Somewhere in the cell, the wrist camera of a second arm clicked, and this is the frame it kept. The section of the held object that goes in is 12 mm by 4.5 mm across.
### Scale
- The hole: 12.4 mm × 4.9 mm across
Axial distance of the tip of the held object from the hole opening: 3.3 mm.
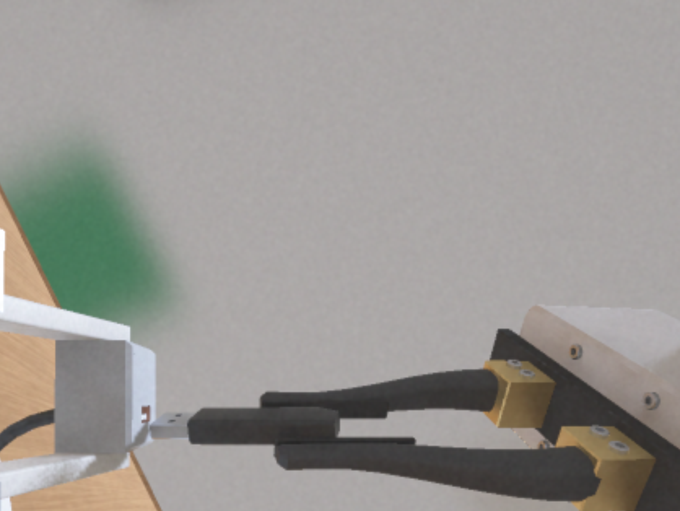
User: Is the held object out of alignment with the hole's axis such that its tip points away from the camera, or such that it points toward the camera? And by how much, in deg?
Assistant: away, 14°
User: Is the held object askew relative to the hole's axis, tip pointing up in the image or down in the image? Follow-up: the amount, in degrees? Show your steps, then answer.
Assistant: Tip at [158, 425]
50 mm back along its center line: [324, 426]
If it were straight, that would be at [325, 425]
The difference has a component of 0.1 px up in the image
At about 3.48 px/mm, that's 0.1 / 3.48 = 0.0 mm
Its rear end leans asin(0.0 / 50) = 0° that way
So: 0°
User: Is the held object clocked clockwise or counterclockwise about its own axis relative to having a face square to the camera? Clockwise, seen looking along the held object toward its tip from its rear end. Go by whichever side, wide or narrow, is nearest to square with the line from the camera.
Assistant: counterclockwise
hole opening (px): [146, 414]
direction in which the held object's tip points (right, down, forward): [-0.97, 0.01, 0.24]
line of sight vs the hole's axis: 79°
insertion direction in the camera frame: [-1.00, 0.00, 0.01]
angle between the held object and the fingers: 24°
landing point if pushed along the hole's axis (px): [147, 425]
